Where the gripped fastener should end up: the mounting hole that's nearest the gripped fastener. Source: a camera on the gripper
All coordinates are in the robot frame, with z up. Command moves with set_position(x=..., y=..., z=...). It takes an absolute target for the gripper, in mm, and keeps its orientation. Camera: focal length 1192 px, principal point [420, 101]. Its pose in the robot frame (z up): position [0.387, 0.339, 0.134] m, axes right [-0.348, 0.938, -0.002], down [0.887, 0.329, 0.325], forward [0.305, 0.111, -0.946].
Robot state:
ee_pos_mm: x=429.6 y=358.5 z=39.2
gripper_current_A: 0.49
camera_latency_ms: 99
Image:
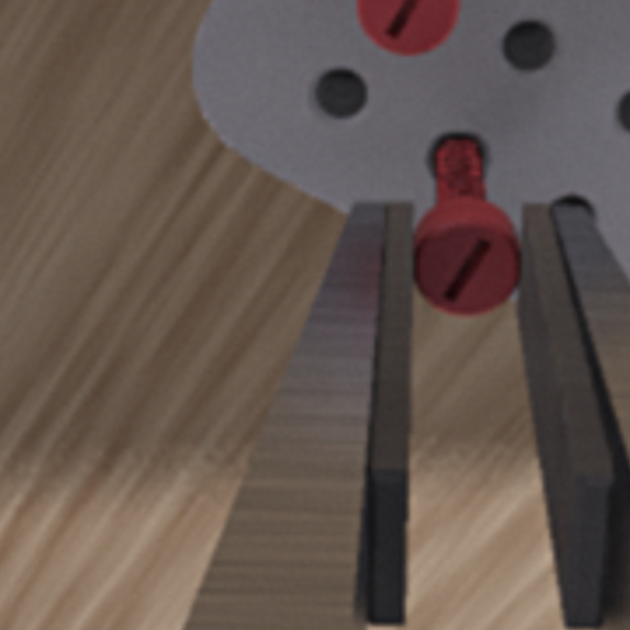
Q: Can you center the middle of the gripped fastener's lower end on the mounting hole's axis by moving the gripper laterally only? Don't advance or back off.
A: set_position(x=429.6, y=358.5, z=39.2)
